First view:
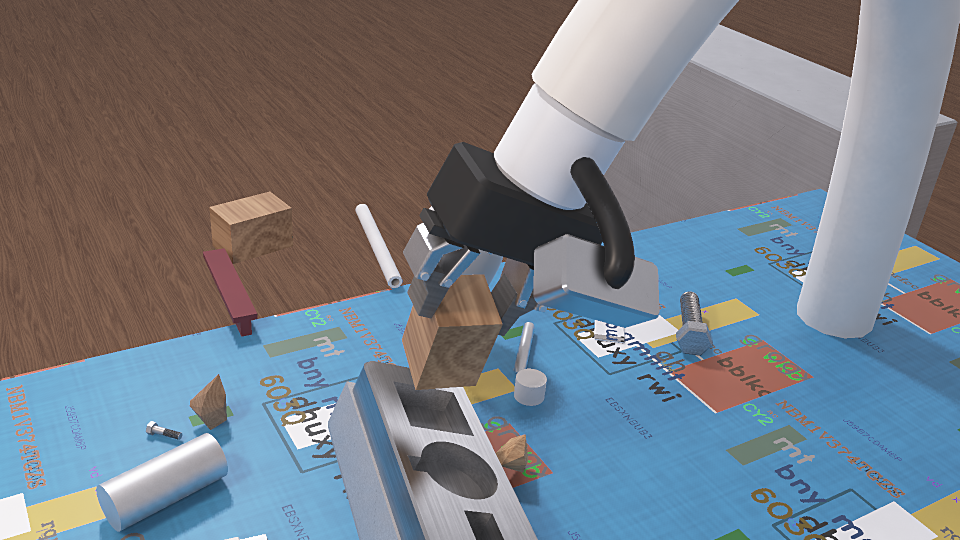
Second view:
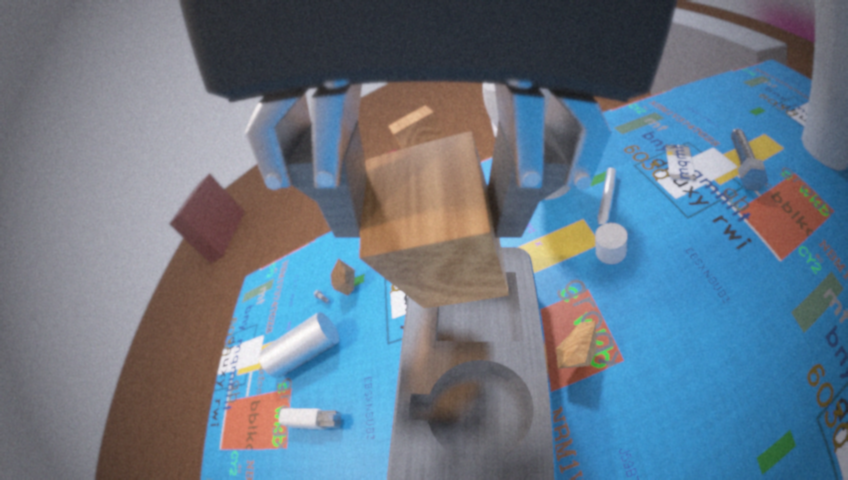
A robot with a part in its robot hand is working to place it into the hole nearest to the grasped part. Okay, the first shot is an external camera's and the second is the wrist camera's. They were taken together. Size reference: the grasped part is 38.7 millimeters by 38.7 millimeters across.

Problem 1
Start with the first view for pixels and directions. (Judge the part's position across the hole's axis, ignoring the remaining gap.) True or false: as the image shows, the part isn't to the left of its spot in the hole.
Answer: False

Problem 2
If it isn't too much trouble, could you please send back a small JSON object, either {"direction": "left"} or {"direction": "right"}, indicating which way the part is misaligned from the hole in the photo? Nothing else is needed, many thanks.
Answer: {"direction": "left"}

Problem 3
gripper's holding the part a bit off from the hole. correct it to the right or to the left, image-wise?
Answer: to the right

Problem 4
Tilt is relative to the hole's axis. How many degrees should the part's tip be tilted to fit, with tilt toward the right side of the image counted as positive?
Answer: -4°

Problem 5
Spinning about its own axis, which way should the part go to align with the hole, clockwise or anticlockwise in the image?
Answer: It should go clockwise.

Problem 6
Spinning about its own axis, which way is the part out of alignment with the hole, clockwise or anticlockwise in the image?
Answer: It's out anticlockwise.

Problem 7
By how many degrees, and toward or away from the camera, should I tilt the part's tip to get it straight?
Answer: 22 degrees, toward the camera.

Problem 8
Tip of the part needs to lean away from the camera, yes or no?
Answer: No

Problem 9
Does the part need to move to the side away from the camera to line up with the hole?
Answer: Yes
